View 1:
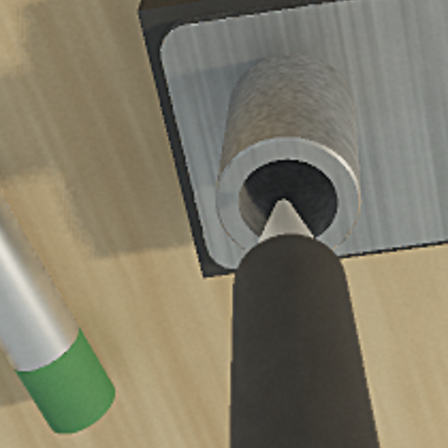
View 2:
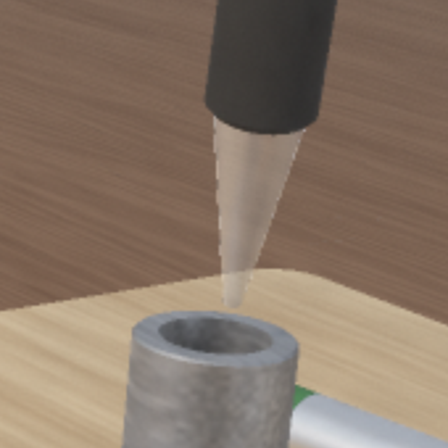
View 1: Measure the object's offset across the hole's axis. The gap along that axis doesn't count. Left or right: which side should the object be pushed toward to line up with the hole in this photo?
right
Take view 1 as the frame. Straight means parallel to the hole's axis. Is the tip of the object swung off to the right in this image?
No.
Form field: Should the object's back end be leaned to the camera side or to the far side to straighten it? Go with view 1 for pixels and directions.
The back end should be leaned 12° to the far side.
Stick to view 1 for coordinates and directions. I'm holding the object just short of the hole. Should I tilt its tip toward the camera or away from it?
Toward the camera.
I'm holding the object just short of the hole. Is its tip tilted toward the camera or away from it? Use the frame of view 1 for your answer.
Away from the camera.
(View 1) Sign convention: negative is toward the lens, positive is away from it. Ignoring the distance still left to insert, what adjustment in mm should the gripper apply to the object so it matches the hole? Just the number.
2.4
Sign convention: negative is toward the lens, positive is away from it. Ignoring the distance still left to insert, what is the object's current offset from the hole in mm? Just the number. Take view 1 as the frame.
-2.4
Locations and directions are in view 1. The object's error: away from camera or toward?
Toward the camera.
